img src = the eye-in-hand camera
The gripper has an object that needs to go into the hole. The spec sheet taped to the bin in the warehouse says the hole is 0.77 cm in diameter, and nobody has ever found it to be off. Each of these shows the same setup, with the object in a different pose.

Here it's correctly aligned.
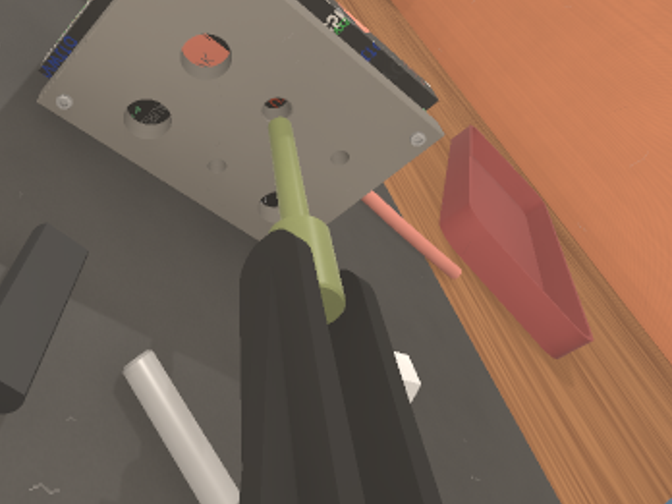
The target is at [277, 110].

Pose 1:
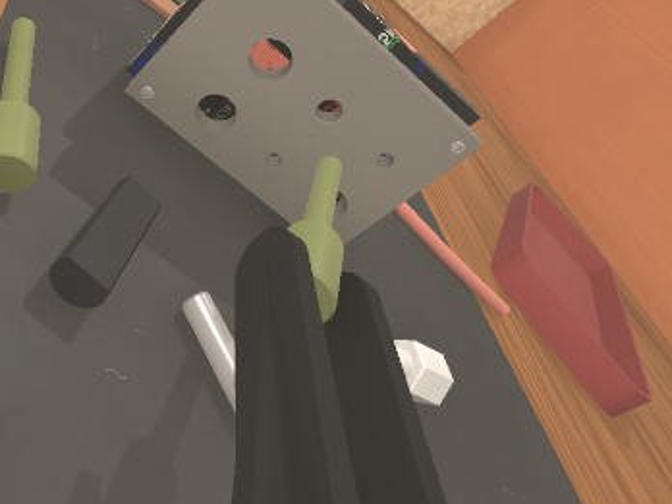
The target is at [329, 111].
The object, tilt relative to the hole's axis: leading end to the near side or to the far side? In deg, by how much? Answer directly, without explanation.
far side, 8.6°
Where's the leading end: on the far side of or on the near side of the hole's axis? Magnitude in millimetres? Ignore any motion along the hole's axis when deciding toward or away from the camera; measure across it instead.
far side, 1 mm

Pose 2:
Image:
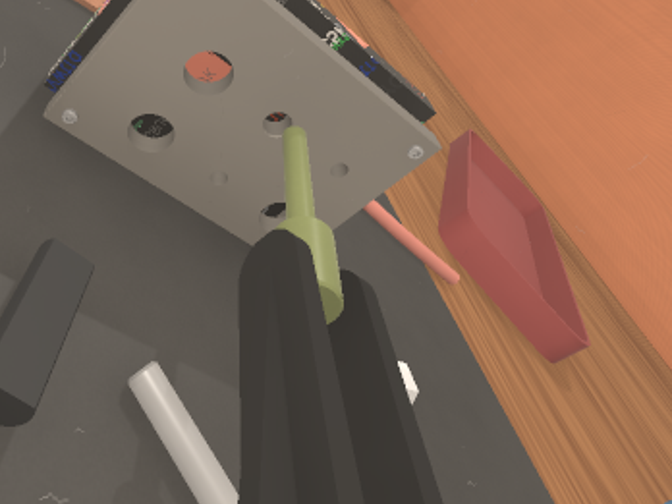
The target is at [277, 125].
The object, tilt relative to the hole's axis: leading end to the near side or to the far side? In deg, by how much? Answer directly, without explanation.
far side, 4.0°
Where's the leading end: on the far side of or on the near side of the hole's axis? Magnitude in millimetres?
near side, 2 mm

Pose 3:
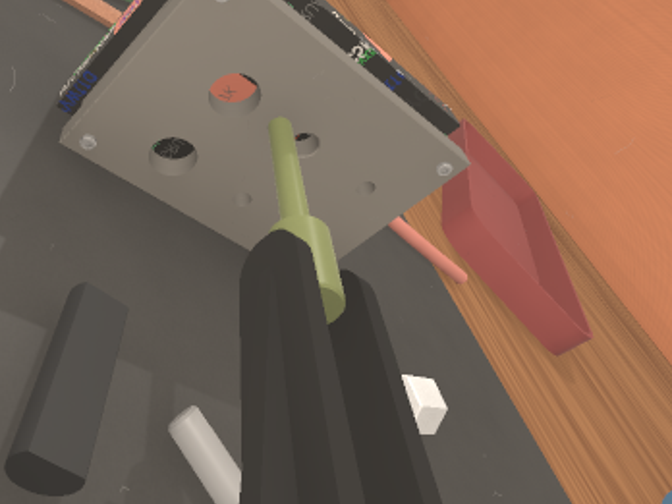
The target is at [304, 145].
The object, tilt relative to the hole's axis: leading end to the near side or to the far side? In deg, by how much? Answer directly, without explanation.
far side, 2.1°
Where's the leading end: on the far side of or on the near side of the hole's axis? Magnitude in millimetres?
near side, 8 mm

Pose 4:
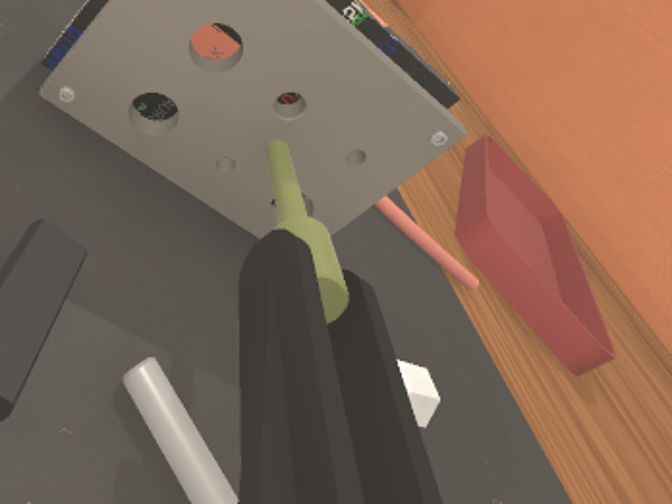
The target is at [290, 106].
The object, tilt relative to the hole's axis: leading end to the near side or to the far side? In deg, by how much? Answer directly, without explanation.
far side, 6.9°
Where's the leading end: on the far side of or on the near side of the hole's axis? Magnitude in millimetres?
far side, 12 mm
